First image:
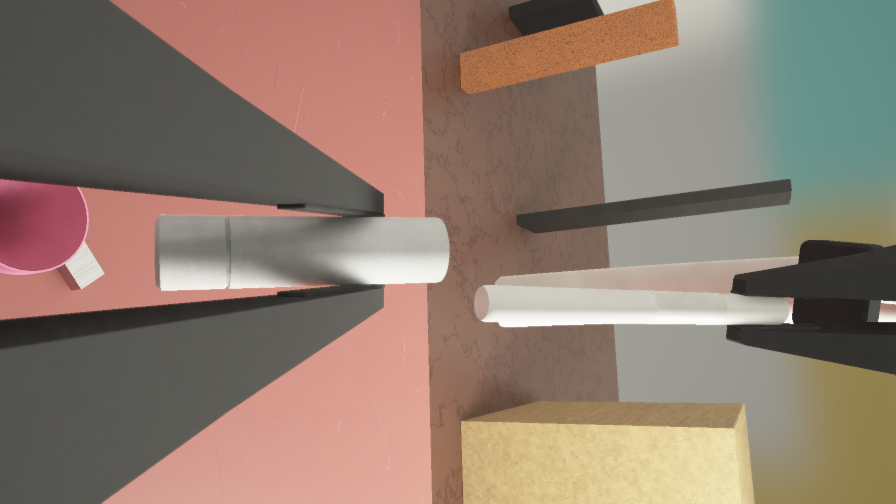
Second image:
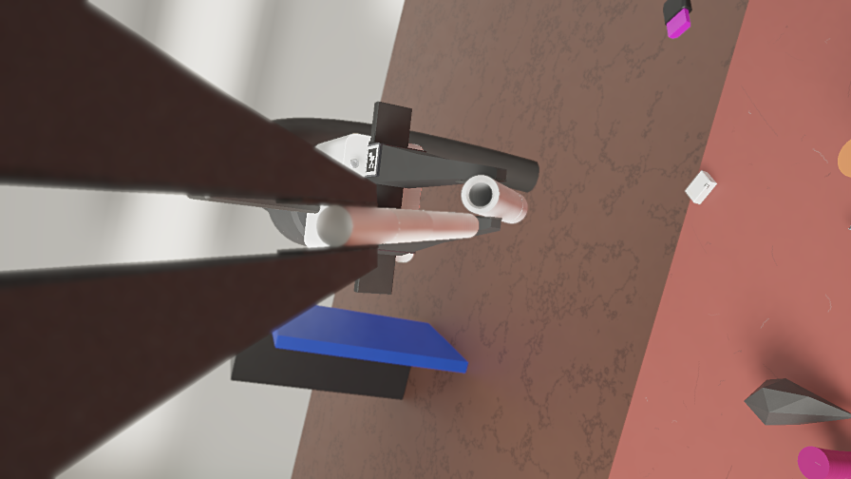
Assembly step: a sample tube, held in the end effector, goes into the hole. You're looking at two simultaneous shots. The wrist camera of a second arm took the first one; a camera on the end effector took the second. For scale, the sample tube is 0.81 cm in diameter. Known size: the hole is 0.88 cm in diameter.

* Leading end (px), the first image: (481, 303)
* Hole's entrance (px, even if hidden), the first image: (436, 250)
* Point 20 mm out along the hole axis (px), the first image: (519, 249)
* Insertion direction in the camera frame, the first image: [-0.92, 0.01, -0.39]
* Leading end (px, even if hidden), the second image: (468, 225)
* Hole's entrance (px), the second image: (480, 194)
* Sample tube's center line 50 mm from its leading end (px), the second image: (412, 225)
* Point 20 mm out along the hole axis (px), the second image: (463, 187)
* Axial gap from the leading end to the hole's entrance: 10.4 mm
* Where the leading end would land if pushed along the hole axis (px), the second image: (476, 227)
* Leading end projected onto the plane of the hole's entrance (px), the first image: (437, 305)
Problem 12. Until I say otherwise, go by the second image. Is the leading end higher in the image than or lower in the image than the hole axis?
Lower
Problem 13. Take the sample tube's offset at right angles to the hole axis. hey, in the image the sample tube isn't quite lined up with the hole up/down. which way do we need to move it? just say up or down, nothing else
up
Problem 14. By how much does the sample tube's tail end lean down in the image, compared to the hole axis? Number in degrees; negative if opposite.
3
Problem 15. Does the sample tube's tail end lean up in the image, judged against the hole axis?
No
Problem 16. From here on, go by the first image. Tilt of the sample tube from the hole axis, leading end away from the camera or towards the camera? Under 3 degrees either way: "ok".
ok
